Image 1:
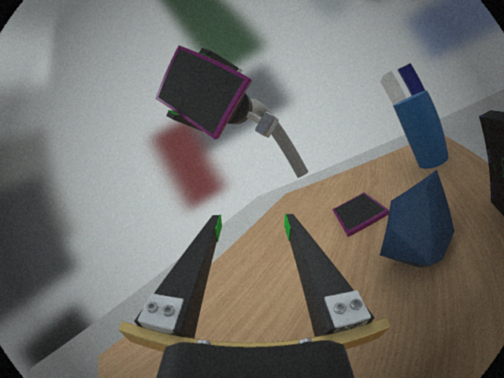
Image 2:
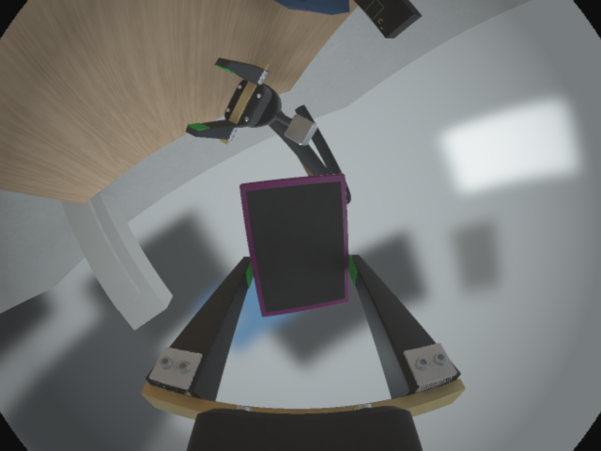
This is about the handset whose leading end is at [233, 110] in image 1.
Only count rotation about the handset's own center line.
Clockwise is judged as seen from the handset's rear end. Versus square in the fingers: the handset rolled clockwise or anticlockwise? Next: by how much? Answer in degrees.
Clockwise, 10°

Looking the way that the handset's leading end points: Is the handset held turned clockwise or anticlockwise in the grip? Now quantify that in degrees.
Clockwise, 10°

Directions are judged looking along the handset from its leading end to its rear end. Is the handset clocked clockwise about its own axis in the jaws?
No

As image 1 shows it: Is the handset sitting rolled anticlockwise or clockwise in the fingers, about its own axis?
Anticlockwise
